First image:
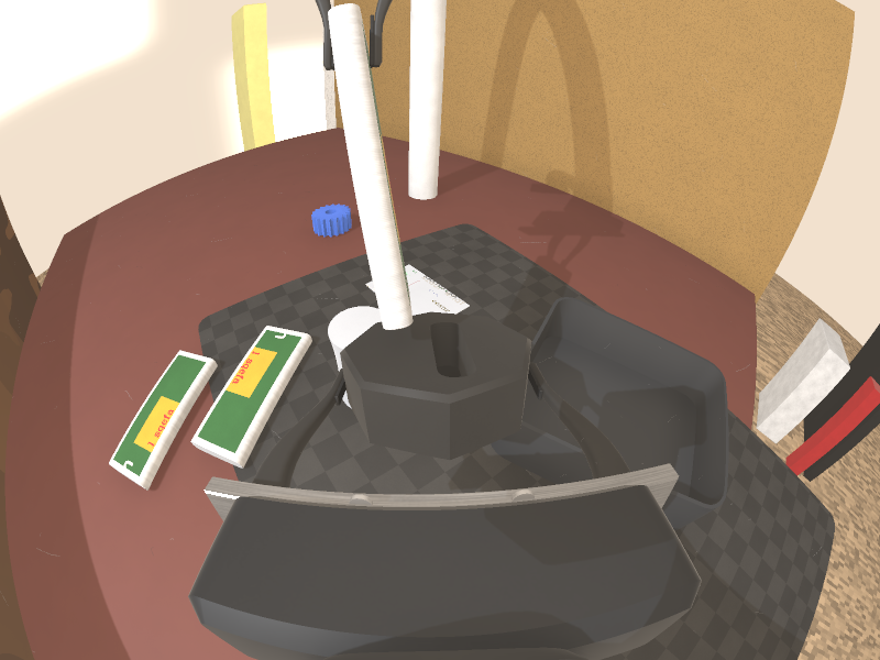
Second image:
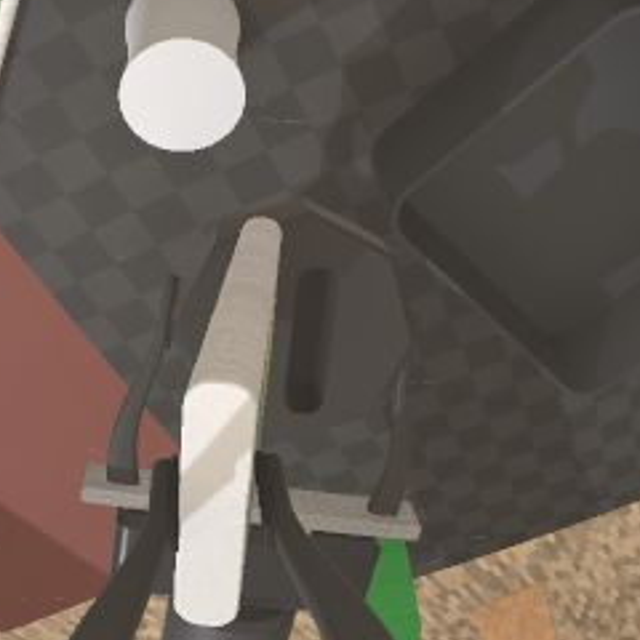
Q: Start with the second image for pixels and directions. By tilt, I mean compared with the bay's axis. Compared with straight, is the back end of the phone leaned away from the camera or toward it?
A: Toward the camera

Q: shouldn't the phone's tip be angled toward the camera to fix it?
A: yes

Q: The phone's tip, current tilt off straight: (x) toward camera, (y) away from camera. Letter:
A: y

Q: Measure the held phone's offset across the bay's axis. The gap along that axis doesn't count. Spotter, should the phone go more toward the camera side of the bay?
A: No

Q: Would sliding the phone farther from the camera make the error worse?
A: No

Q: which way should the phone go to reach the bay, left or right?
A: right

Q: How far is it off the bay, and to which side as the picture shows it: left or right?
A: 11.1 mm to the left

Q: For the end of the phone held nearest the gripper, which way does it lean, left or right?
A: left

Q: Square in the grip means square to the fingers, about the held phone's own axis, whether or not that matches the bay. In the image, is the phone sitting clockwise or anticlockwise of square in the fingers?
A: clockwise
